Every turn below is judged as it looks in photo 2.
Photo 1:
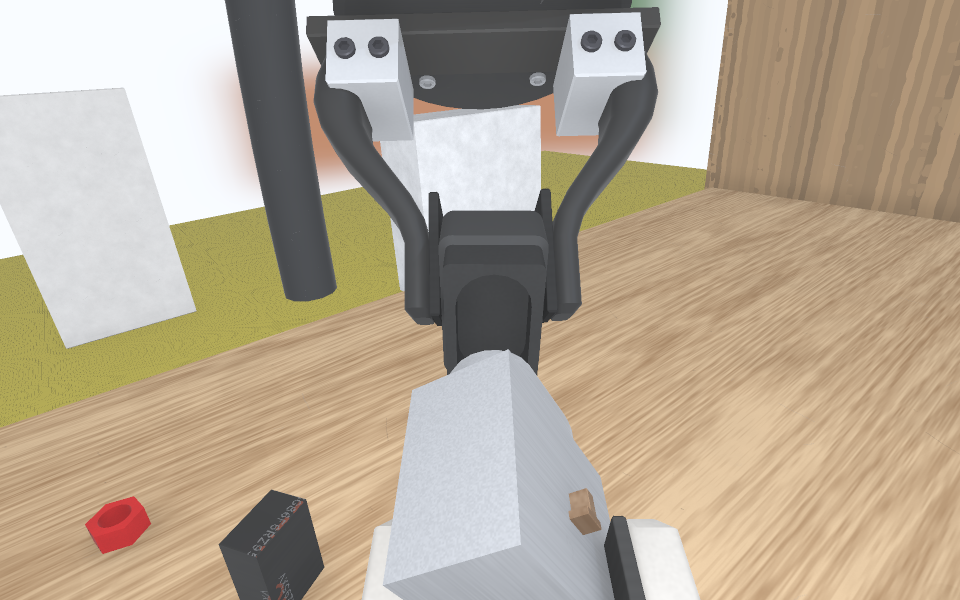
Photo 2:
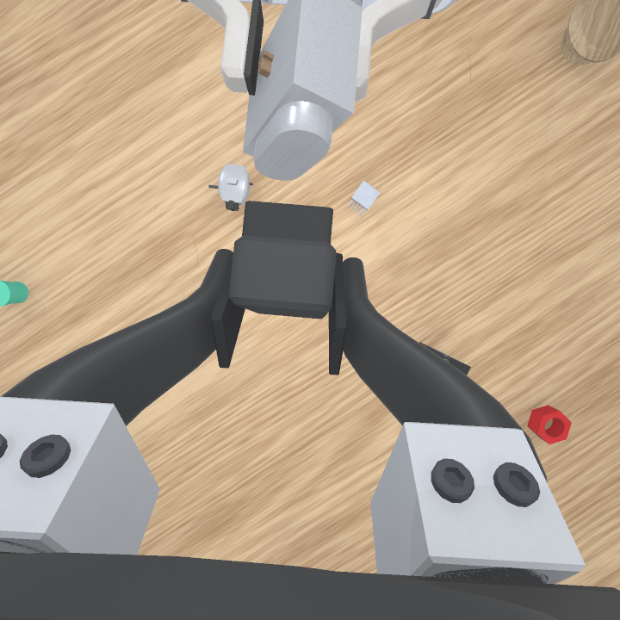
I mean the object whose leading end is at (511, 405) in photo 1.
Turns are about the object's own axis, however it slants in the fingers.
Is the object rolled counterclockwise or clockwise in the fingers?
clockwise
